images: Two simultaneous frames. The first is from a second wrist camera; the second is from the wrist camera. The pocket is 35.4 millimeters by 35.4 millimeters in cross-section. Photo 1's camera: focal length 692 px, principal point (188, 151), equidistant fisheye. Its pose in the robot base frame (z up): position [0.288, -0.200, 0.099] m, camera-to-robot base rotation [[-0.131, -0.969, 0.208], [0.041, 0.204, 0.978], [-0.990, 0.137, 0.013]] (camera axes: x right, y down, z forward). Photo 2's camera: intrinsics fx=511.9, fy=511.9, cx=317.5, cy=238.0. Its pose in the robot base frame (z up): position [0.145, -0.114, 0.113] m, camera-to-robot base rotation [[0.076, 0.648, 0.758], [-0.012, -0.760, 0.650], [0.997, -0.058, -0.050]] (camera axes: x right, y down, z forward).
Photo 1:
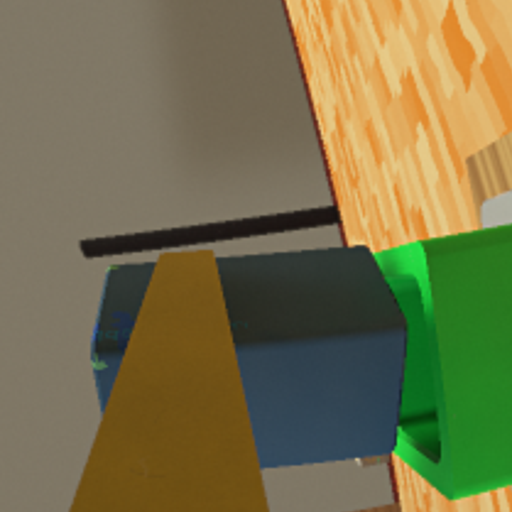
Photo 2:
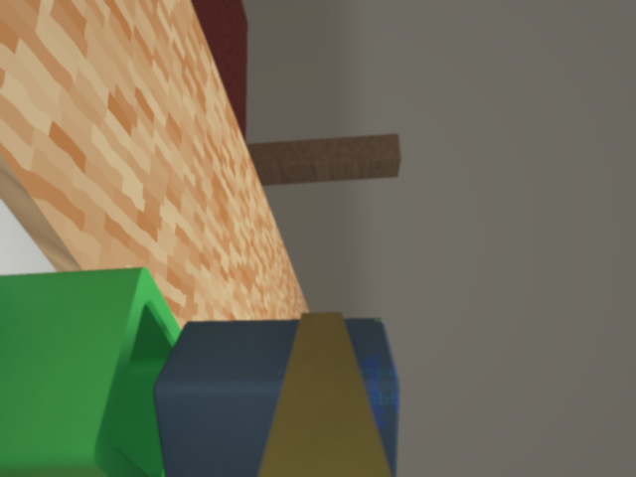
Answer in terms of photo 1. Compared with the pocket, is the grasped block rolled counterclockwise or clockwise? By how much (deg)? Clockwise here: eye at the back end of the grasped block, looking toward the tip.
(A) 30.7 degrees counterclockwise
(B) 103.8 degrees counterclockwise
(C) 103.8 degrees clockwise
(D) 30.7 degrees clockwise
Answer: D
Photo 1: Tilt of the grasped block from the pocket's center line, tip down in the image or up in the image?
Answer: Down
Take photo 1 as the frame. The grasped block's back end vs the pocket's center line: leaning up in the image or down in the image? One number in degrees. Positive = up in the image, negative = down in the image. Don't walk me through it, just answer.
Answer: 3.5
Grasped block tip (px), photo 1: (382, 346)
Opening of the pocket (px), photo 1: (405, 363)
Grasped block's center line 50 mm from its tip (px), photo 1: (138, 367)
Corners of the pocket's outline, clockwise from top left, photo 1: (374, 282), (417, 277), (441, 463), (394, 429)
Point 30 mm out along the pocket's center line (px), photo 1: (263, 388)
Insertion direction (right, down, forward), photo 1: [0.99, -0.14, -0.01]
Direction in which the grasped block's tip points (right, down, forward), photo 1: [1.00, -0.08, -0.02]
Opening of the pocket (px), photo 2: (155, 393)
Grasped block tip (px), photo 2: (177, 403)
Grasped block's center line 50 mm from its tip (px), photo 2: (367, 400)
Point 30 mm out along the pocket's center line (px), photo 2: (270, 388)
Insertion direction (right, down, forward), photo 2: [-1.00, 0.06, 0.05]
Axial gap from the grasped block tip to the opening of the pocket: 5 mm
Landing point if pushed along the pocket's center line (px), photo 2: (160, 403)
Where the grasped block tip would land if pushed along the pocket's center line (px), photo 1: (403, 342)
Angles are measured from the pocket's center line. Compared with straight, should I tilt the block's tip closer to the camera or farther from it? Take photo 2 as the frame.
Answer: Farther from the camera.
